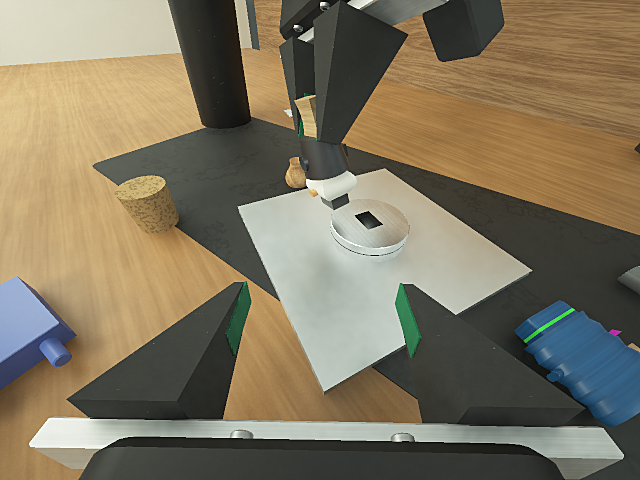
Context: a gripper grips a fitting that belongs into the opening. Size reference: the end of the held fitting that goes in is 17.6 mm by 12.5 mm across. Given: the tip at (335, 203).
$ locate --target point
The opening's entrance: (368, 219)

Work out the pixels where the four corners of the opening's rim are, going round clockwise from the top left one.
(354, 215), (368, 210), (383, 224), (368, 229)

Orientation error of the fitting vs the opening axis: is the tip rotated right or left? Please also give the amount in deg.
Right, 18°

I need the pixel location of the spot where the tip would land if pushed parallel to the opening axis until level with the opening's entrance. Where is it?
(334, 217)

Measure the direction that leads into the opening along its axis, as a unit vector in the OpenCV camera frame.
[-0.01, 0.73, 0.69]

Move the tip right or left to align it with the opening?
Right

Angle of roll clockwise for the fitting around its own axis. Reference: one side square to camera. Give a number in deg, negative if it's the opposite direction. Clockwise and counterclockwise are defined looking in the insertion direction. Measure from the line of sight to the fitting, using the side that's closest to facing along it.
-23

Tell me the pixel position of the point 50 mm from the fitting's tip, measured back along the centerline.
(315, 128)

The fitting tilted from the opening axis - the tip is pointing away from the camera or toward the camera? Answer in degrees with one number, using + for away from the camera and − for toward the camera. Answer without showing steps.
-6

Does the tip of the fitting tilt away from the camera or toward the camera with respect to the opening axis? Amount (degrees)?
Toward, 6°

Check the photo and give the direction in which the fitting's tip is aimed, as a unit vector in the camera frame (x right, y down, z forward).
[0.27, 0.80, 0.54]
